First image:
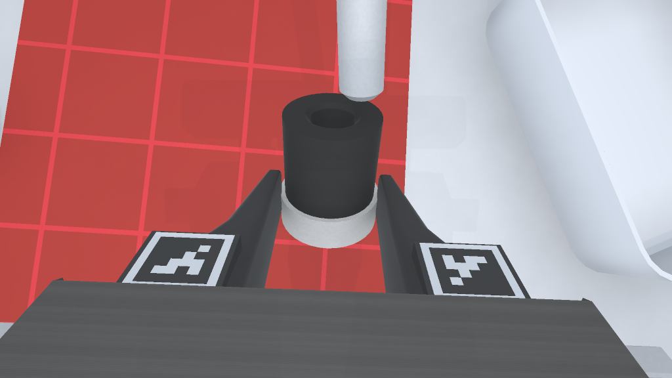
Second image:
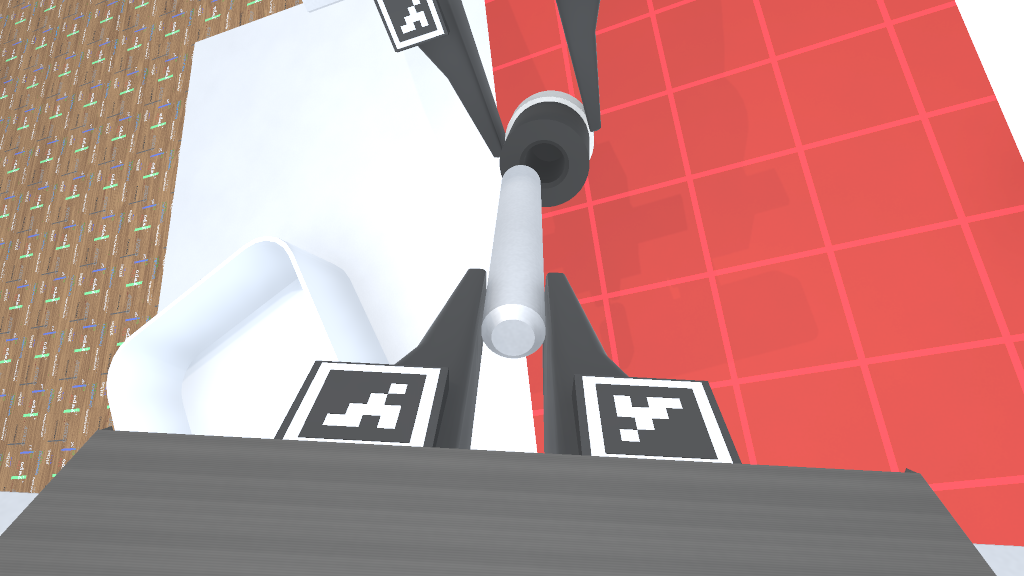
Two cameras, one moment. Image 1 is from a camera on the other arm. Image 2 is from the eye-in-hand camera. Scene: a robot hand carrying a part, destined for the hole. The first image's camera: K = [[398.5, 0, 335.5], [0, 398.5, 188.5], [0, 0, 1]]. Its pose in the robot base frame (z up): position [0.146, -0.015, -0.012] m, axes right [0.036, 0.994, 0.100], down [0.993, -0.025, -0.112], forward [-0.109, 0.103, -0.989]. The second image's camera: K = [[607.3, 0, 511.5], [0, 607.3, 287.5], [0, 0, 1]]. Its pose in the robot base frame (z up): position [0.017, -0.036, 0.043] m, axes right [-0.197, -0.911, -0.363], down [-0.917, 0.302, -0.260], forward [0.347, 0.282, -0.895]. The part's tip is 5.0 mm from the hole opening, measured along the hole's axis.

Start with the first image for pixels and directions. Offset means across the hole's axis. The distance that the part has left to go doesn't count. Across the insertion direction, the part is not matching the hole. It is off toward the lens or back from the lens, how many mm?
Back from the lens, 2 mm.

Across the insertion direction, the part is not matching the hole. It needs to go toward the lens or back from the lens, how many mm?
Toward the lens, 2 mm.

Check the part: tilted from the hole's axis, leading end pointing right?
Yes

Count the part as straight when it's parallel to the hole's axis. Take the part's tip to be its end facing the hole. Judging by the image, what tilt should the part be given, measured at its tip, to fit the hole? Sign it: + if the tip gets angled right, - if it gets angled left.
-5°

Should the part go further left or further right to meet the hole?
left

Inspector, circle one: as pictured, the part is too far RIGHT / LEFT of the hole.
Right

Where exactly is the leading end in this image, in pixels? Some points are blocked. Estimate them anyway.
(361, 95)

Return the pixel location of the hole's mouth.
(332, 114)

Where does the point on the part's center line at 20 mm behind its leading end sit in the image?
(361, 16)

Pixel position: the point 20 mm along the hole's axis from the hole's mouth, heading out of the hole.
(336, 40)

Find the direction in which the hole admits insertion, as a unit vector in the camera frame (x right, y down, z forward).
[-0.04, 0.79, 0.61]

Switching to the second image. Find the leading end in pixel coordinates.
(521, 182)

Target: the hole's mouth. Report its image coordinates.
(544, 164)

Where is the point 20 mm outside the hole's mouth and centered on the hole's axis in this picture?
(539, 186)

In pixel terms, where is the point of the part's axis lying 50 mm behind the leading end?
(517, 252)

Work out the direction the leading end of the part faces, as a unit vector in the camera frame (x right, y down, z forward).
[0.03, -0.48, 0.88]

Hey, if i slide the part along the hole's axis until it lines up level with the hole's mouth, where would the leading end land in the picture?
(522, 176)

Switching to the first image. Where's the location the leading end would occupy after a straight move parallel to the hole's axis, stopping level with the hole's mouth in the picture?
(359, 112)

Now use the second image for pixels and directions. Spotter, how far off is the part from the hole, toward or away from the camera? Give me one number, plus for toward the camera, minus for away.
-5 mm

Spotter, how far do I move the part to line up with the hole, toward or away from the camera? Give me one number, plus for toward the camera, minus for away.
+5 mm

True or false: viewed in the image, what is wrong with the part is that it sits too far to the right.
False
